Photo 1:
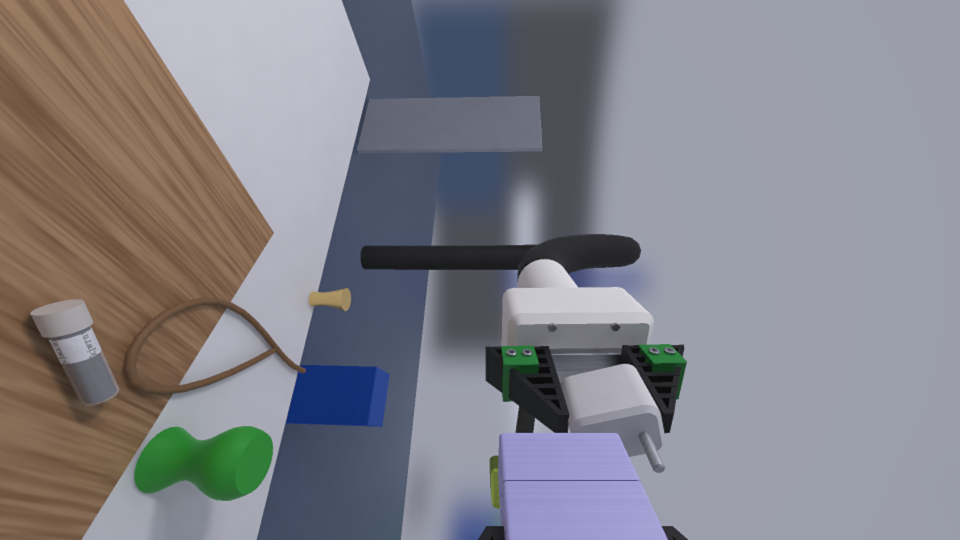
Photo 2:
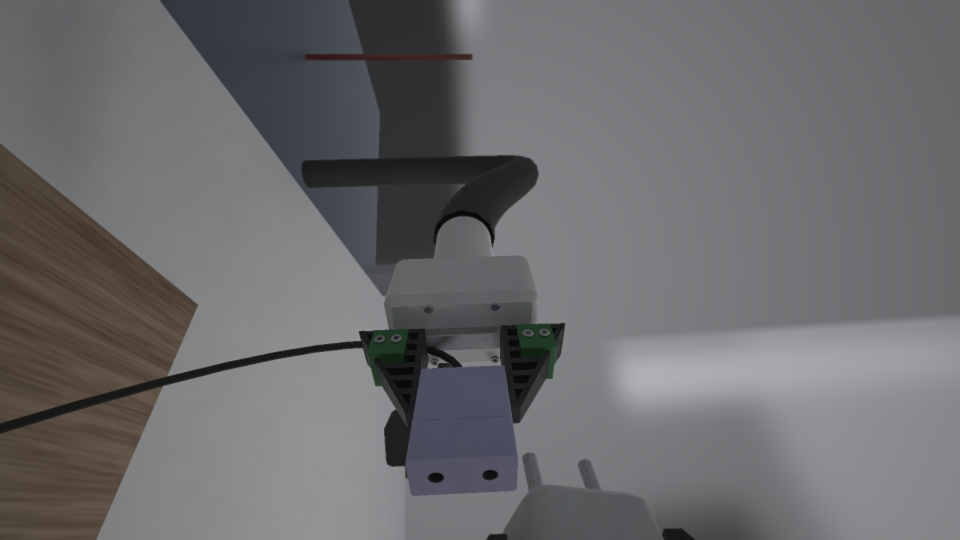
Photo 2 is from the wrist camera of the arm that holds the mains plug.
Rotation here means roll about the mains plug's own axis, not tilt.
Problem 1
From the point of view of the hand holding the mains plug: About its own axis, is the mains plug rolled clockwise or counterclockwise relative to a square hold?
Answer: clockwise

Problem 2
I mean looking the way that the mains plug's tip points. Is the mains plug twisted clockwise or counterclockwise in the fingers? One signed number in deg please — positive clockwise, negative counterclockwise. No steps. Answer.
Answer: 18.5

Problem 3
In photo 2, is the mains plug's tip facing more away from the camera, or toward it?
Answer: away

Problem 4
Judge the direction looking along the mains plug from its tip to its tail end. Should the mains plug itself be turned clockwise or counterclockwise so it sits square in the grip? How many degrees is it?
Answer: clockwise, 18.5°

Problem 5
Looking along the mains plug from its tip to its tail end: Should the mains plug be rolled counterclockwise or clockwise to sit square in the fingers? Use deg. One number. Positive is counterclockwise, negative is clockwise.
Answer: -18.5
